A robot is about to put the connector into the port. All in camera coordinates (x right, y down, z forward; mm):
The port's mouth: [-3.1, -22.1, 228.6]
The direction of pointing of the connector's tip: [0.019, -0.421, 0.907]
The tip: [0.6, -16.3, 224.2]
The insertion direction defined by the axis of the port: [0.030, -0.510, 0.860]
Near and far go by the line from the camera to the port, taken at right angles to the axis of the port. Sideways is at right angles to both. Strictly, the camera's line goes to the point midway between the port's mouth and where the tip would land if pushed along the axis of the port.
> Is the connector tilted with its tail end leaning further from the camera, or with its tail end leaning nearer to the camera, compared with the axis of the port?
Nearer

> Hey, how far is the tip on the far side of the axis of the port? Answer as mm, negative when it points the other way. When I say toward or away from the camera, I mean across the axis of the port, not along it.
2.4

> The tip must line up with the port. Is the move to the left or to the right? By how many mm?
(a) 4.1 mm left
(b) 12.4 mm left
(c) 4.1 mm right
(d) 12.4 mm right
a
